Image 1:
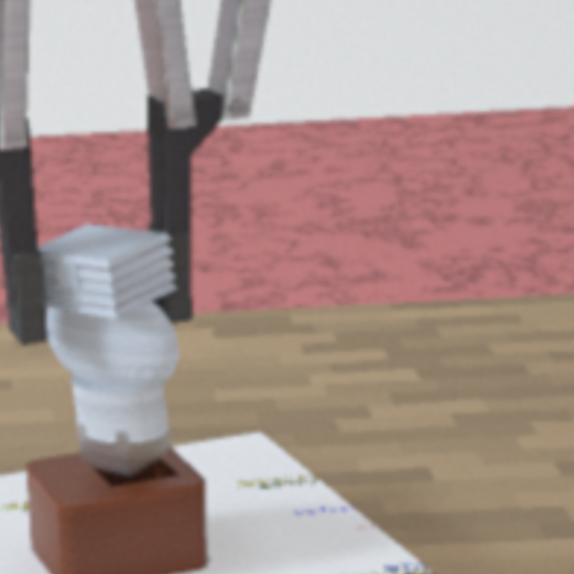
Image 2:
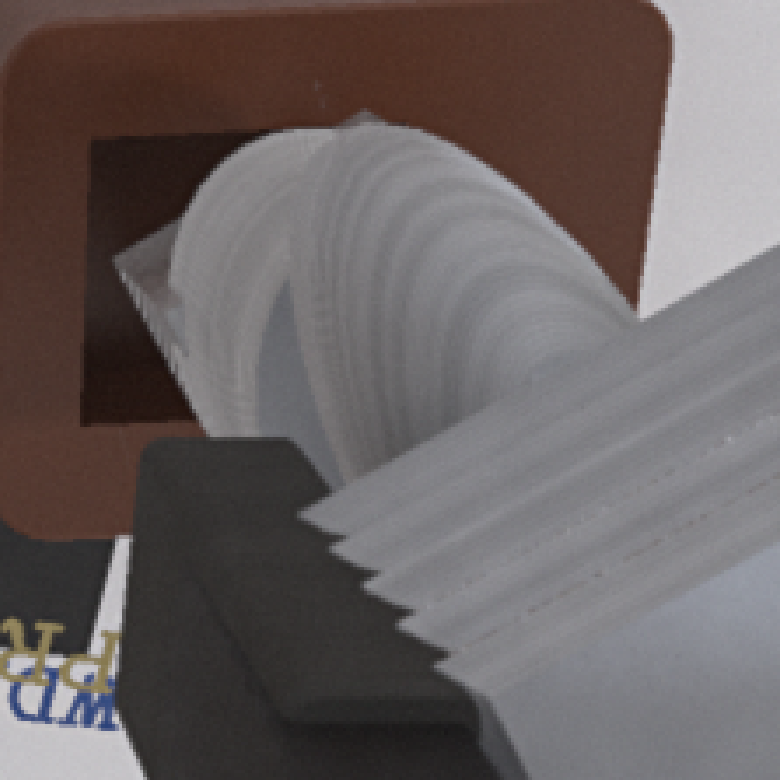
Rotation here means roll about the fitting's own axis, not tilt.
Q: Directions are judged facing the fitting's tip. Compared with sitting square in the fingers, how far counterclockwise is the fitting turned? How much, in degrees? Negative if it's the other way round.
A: -32
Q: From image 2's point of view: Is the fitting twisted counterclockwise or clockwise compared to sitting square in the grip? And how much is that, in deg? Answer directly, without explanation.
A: 32° counterclockwise
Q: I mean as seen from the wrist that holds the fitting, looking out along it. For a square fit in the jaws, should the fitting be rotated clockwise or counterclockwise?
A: Clockwise
